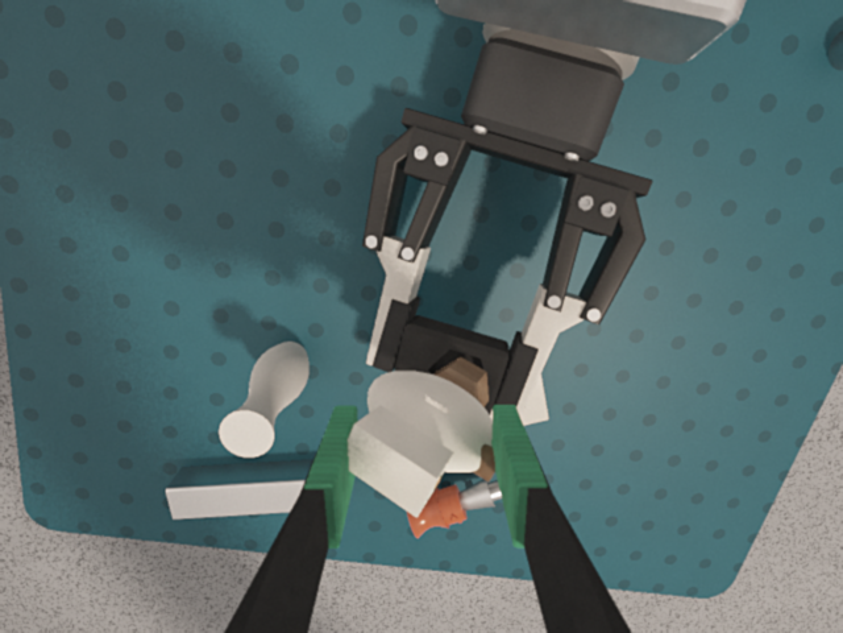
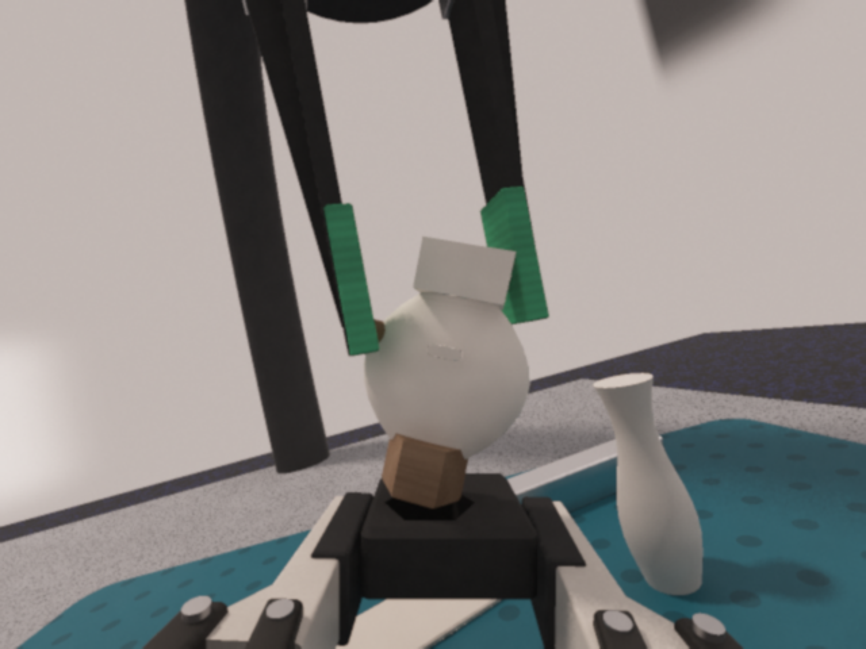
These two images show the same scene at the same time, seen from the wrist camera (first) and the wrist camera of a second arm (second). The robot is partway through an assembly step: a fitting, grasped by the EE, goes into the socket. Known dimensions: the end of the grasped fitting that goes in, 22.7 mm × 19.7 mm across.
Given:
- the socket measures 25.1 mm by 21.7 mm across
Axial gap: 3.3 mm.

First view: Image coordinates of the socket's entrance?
(458, 378)

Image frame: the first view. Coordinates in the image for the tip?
(463, 384)

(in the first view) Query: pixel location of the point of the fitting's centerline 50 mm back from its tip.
(413, 439)

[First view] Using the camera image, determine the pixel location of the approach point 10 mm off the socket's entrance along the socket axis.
(455, 388)

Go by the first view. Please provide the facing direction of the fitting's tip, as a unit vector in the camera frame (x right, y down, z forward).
[0.38, -0.19, 0.90]

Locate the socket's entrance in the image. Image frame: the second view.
(429, 502)

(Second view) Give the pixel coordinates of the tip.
(419, 490)

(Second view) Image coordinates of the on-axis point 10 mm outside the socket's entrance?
(430, 465)

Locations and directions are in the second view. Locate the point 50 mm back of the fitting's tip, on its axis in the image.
(456, 313)

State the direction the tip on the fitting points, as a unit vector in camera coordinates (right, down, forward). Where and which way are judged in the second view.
[-0.21, 0.98, -0.03]

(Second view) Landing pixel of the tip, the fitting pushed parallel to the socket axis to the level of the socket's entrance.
(419, 502)

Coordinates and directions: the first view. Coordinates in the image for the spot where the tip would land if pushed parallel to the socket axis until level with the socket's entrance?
(464, 381)

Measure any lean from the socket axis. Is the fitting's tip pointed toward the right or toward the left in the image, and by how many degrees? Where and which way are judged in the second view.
Toward the left, 11.6°

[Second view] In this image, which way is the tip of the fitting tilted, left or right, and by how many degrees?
Left, 11.6 degrees

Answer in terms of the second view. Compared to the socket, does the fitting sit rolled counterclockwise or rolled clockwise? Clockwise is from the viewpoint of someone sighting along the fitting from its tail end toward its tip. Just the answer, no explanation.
Clockwise

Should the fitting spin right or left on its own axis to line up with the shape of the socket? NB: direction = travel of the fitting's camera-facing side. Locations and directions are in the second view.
Right
